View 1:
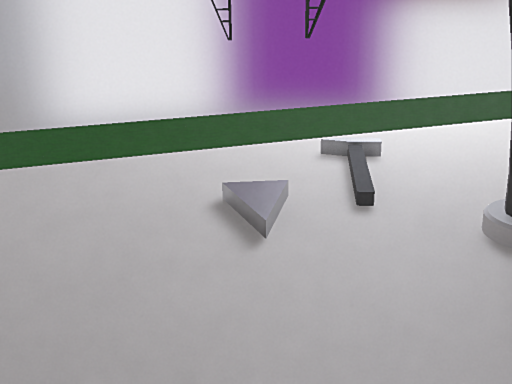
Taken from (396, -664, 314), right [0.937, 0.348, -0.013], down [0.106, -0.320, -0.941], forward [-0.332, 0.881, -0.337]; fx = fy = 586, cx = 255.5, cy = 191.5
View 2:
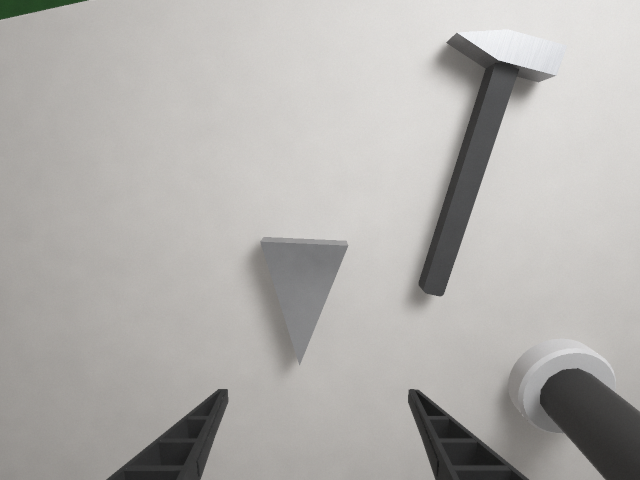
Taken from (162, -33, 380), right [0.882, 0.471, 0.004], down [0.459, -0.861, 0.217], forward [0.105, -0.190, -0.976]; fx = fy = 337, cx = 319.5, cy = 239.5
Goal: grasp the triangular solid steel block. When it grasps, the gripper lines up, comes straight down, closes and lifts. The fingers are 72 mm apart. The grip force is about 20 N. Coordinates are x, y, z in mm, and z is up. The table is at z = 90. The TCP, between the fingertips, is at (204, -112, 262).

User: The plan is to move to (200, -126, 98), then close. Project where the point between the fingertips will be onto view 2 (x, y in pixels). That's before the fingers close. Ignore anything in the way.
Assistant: (307, 280)

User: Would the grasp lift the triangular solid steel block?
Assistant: Yes.
